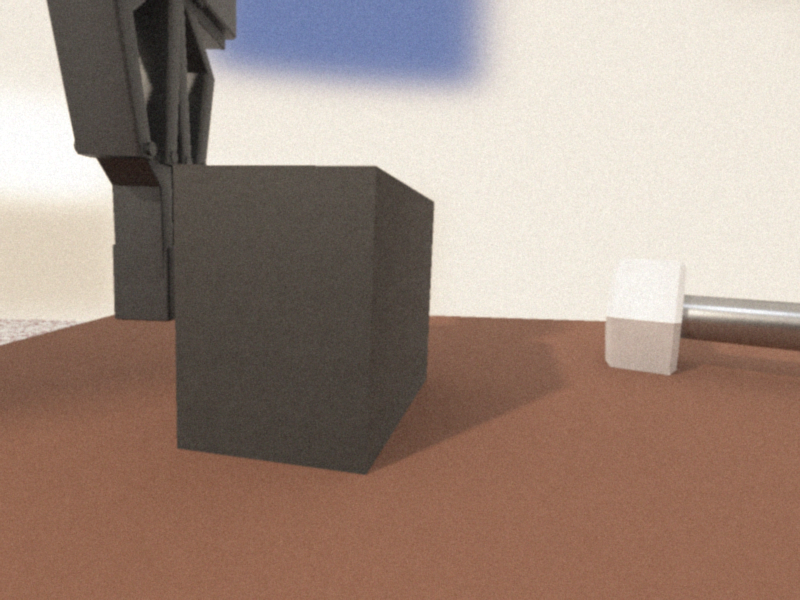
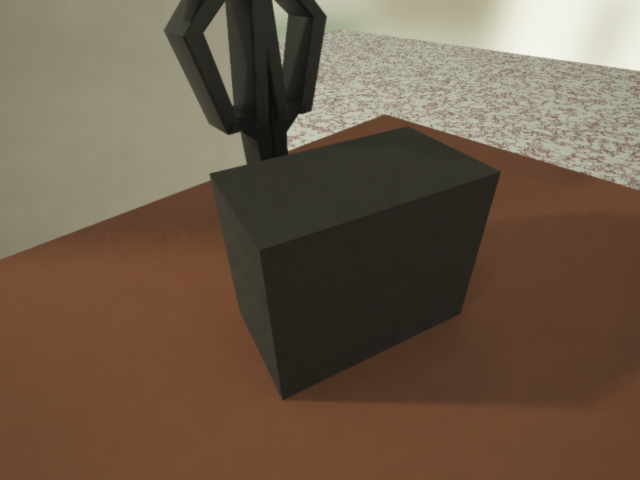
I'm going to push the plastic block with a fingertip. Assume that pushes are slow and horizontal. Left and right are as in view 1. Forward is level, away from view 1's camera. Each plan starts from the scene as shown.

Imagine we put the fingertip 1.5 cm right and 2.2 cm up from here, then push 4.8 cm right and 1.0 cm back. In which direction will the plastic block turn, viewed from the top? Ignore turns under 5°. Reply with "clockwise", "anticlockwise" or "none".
anticlockwise

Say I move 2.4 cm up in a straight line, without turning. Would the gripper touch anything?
No.

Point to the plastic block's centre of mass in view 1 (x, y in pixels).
[332, 299]
